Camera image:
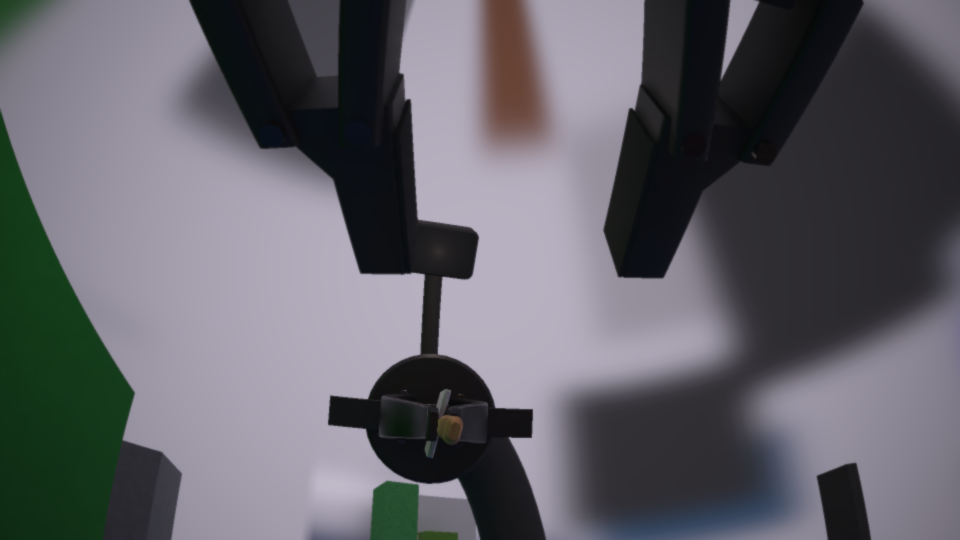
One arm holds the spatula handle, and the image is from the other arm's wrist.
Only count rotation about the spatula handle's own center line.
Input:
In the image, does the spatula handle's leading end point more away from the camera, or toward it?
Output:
Toward
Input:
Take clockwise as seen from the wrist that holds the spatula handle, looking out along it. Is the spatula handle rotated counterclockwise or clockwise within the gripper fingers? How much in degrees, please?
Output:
Counterclockwise, 12°
